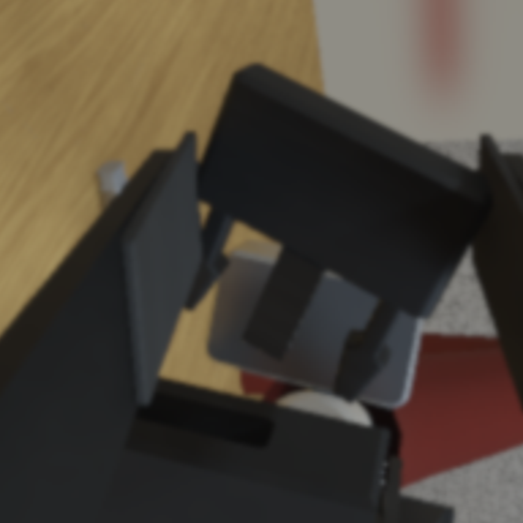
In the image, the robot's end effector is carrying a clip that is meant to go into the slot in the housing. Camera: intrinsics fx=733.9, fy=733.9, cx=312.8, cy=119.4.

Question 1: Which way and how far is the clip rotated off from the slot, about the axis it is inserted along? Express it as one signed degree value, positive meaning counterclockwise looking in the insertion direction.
-6.0°

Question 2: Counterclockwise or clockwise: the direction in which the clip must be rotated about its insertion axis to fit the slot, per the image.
counterclockwise

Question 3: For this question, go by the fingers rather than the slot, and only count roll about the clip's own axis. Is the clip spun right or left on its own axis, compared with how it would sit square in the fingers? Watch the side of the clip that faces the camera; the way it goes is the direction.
Left

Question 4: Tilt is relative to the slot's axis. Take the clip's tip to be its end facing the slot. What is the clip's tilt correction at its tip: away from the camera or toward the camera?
The tip needs 4.9° toward the camera.

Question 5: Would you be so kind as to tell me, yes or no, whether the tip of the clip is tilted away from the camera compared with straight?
Yes

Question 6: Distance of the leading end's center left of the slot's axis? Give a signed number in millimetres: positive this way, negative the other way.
-15

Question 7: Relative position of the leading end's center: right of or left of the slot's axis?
Right

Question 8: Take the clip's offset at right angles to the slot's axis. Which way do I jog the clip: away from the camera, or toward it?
away

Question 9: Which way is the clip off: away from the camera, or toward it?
toward
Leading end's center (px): [266, 343]
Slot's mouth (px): [164, 408]
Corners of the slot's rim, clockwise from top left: [71, 371], [277, 420], [266, 450], [50, 397]
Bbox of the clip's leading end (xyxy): [171, 285, 360, 405]

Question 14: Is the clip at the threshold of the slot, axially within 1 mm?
No
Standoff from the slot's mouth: 14 mm
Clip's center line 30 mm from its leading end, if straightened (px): [282, 162]
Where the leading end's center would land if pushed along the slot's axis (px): [259, 417]
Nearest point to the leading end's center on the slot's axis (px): [166, 333]
